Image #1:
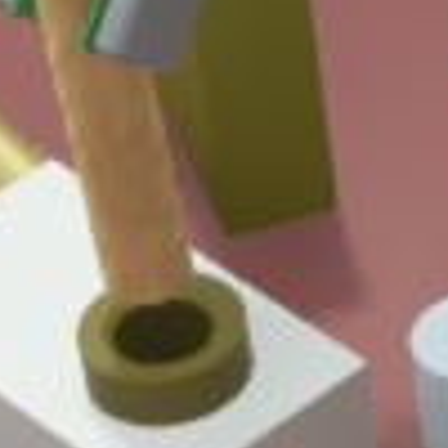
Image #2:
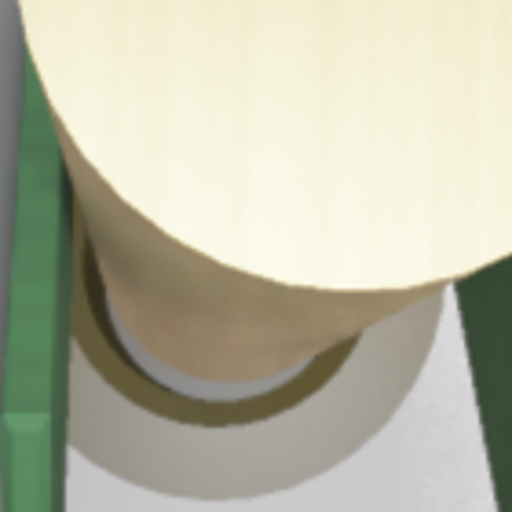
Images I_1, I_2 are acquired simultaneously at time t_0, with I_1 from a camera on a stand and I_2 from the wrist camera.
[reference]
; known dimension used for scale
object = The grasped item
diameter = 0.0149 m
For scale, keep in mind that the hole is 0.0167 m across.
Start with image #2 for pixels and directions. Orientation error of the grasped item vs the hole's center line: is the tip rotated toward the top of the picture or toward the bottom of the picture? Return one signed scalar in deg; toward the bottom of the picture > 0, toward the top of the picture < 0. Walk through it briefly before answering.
Tip at [231, 246]
50 mm back along its center line: [270, 148]
If it were straight, that would be at [216, 166]
The difference has a component of 17.8 px toward the top of the picture
At about 26.93 px/mm, that's 17.8 / 26.93 = 0.7 mm
Its top leans asin(0.7 / 50) = 1° that way, so its tip points toward the bottom of the picture
Final answer: +1

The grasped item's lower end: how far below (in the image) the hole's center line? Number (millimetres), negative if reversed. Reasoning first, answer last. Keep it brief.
Tip at [231, 246], hole at [217, 257]
Gap along the axis ≈ 10.3 mm
Pushed straight in, it lands at [233, 256]
Its miss has a component of 1.1 px toward the top of the picture
Scale that way ≈ 16.91 px/mm
Offset = 1.1 / 16.91 = 0.1 mm
Final answer: -0.1

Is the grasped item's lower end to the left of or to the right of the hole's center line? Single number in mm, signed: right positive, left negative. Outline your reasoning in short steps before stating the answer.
Tip at [231, 246], hole at [217, 257]
Gap along the axis ≈ 10.3 mm
Pushed straight in, it lands at [233, 256]
Its miss has a component of 15.6 px right
Scale that way ≈ 16.41 px/mm
Offset = 15.6 / 16.41 = 1.0 mm
Final answer: +1.0

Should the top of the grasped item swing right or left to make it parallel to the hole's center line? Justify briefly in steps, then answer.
Tip at [231, 246]
50 mm back along its center line: [270, 148]
If it were straight, that would be at [216, 166]
The difference has a component of 54.1 px right
At about 26.44 px/mm, that's 54.1 / 26.44 = 2.0 mm
Its top leans asin(2.0 / 50) = 2° that way, so its tip points left
Final answer: left
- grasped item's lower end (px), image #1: [148, 275]
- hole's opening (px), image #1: [161, 324]
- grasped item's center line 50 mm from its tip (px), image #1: [92, 27]
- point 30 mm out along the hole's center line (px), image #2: [207, 223]
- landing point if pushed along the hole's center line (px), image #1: [157, 322]

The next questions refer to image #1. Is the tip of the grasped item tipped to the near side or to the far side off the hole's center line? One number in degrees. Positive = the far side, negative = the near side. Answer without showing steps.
-1
